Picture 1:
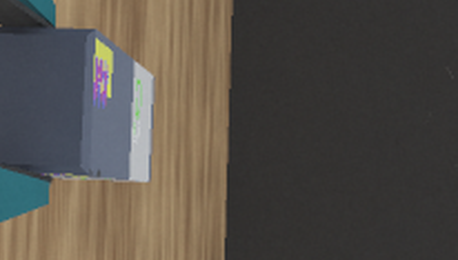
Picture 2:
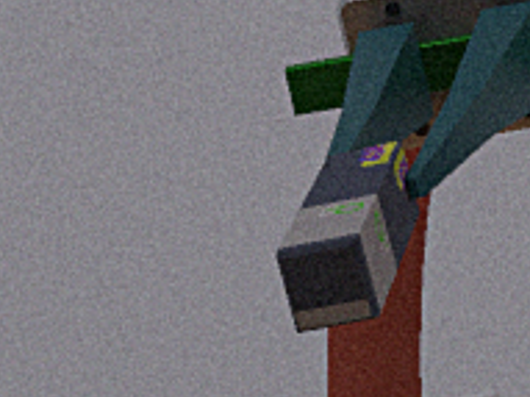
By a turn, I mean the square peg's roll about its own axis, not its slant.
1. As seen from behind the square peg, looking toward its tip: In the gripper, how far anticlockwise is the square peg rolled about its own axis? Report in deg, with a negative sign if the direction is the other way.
-1

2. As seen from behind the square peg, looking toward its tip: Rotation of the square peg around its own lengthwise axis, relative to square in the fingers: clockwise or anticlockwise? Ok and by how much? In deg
1° clockwise
